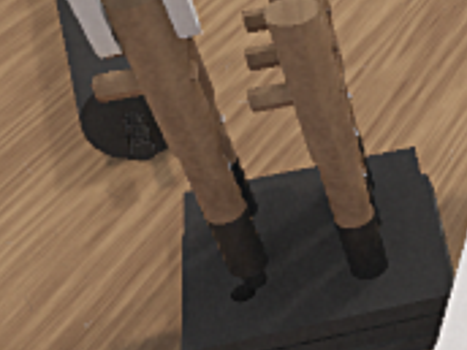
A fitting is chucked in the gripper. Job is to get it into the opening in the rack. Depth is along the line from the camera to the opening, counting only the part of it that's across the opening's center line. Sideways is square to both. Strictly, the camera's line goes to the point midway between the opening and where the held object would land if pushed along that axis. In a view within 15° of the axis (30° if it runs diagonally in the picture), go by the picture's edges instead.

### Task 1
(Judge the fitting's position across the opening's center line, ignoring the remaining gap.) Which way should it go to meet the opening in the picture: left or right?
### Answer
Left
